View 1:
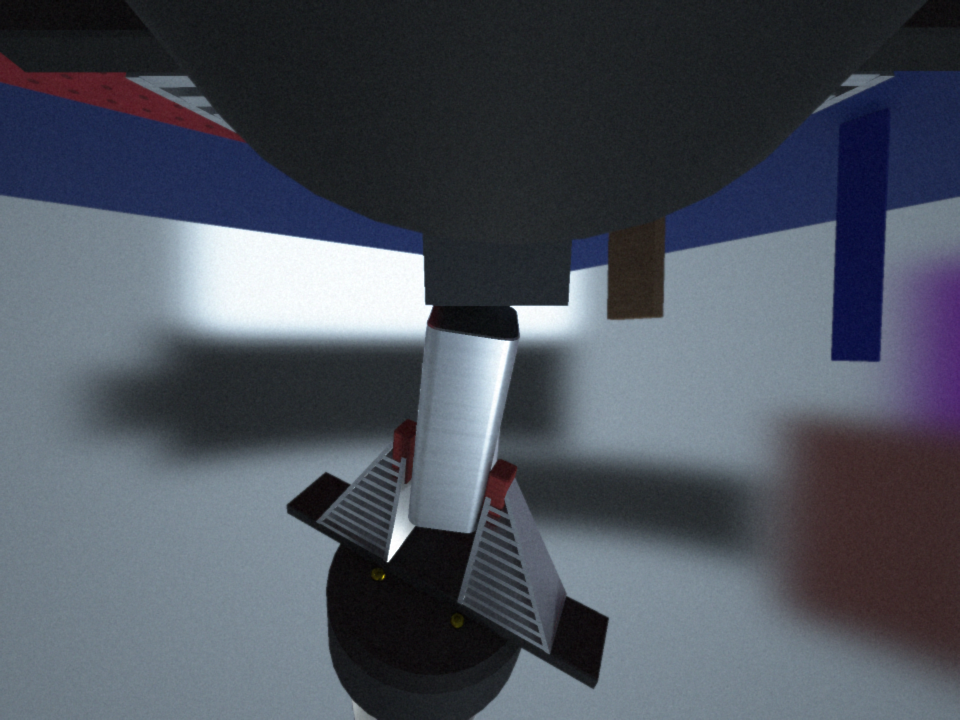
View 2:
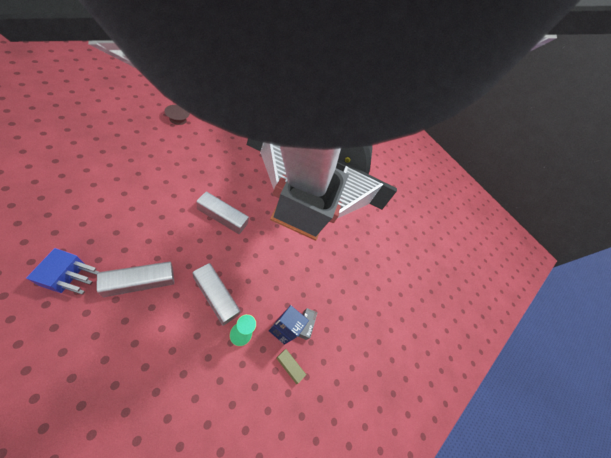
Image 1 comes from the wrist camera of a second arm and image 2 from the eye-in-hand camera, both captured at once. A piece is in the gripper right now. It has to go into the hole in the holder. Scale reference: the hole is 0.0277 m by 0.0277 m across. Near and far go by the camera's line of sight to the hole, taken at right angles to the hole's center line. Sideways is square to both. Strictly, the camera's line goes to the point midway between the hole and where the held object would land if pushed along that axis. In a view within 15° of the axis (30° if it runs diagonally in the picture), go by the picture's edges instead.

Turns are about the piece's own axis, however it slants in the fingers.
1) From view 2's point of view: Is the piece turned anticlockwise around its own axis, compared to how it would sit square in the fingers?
No
